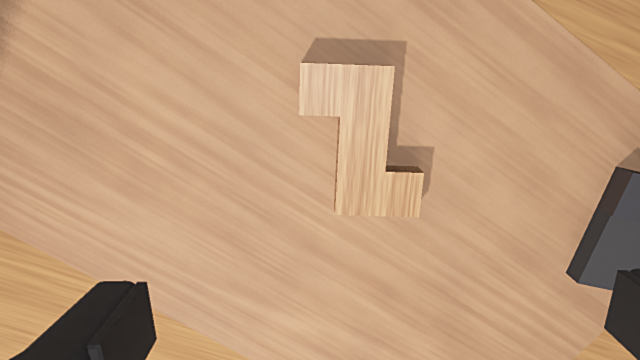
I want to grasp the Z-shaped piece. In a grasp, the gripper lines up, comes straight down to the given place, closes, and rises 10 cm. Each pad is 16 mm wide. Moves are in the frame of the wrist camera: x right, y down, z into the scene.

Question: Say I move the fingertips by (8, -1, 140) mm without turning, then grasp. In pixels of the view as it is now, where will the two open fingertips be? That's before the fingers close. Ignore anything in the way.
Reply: (268, 229) and (447, 225)

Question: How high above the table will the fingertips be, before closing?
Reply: 4 mm

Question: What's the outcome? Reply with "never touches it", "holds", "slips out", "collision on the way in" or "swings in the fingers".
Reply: never touches it
